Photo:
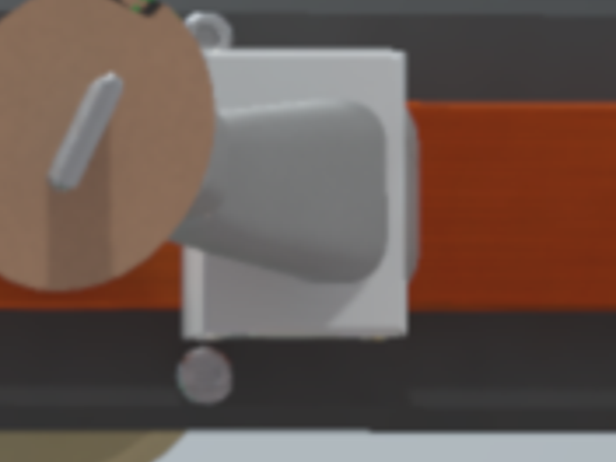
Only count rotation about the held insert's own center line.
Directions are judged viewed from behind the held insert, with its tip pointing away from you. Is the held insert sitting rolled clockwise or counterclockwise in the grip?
Counterclockwise
